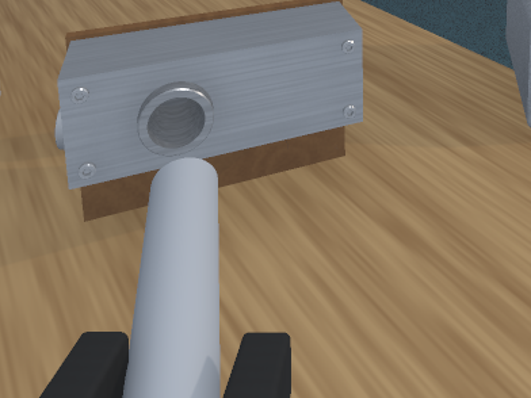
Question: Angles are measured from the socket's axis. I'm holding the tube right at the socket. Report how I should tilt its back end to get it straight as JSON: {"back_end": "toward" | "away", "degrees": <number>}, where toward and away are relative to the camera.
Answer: {"back_end": "toward", "degrees": 6}
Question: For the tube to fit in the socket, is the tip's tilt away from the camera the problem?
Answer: No
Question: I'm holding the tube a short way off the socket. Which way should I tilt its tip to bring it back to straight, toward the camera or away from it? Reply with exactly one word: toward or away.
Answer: away
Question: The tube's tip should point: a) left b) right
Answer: a
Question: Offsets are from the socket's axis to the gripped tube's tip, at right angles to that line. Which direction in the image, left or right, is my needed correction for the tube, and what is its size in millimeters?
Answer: Left, 1 mm
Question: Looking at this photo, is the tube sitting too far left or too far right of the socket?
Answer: It's sitting too far right.
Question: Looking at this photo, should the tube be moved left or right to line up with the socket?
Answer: It should be moved left.
